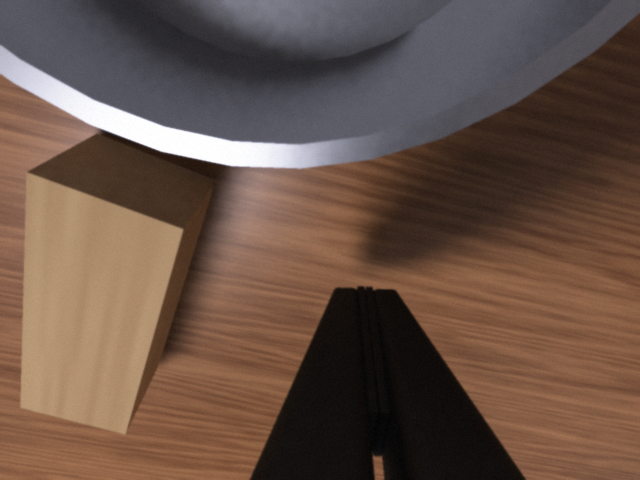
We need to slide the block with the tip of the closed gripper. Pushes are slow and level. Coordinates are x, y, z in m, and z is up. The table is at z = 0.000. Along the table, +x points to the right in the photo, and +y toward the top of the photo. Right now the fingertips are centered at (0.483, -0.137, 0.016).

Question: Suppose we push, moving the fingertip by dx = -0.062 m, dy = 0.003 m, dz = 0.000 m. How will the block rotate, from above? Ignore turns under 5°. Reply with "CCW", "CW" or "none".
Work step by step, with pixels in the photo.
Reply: The push goes from (362, 305) to (110, 290).
In the photo, it goes mostly left.
The center of mass is at (112, 300). Projected to the push's height, it's at (105, 310).
The push's line passes above the center of mass.
Pushing left, above the center of mass, turns it counterclockwise.
Answer: CCW

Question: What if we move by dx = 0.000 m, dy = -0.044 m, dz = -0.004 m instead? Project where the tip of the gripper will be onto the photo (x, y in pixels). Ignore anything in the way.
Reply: (353, 403)

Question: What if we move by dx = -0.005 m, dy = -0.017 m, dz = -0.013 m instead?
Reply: (339, 321)

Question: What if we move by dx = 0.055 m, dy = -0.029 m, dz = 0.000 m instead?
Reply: (552, 387)

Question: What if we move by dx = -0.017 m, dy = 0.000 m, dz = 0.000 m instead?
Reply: (295, 304)

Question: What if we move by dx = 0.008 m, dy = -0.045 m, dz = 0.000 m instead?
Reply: (379, 416)
